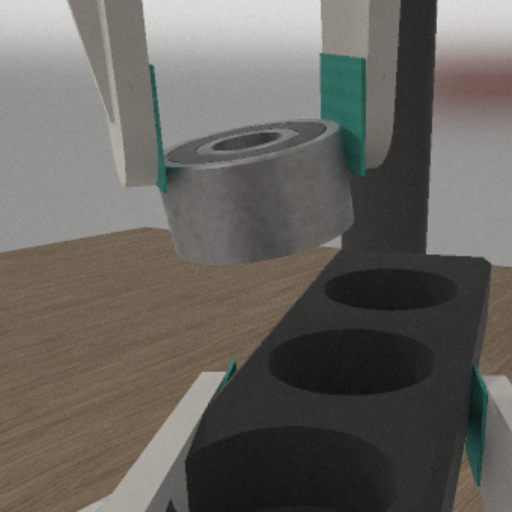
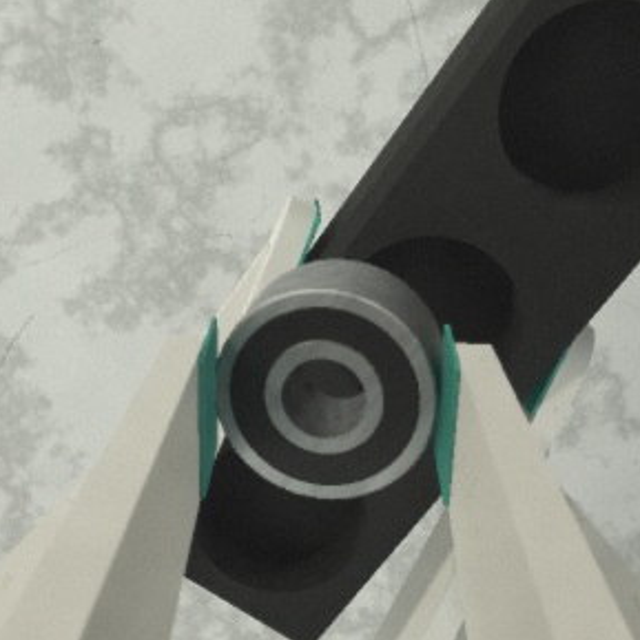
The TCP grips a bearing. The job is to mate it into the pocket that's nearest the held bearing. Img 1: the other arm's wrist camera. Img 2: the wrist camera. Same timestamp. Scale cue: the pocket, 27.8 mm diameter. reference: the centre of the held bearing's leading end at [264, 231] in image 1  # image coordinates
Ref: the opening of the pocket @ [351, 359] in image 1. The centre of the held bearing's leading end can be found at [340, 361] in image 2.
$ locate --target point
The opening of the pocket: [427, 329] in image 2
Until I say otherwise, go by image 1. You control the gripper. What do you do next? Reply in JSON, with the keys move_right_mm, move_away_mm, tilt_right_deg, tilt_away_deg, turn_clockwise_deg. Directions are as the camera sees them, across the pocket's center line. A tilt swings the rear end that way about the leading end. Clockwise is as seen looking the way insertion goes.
{"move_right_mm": 12.9, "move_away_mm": 1.5, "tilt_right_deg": 8, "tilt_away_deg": 3, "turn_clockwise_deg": 0}
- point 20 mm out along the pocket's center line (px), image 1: [351, 237]
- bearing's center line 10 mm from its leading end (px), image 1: [251, 163]
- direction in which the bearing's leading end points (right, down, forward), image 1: [0.15, 0.84, 0.51]
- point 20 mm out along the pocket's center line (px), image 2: [437, 379]
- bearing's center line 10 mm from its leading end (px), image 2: [327, 389]
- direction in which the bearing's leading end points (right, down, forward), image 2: [0.18, -0.41, 0.89]
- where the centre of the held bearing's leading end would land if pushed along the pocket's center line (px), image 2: [340, 309]
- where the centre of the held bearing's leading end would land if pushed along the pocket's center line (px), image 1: [272, 364]

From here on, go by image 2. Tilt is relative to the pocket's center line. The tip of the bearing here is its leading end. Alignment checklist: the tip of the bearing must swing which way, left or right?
left

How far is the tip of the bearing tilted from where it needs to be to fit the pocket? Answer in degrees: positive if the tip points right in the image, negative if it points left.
+8°
